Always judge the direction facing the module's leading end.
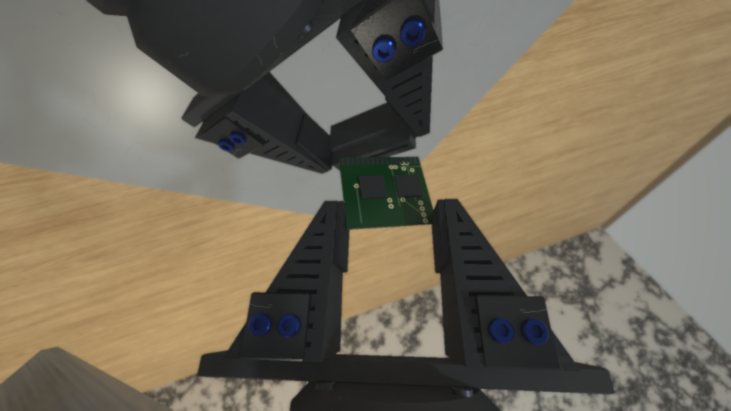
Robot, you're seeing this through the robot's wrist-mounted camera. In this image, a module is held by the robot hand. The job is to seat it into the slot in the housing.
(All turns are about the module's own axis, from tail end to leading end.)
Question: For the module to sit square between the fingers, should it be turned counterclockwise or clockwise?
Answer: Clockwise
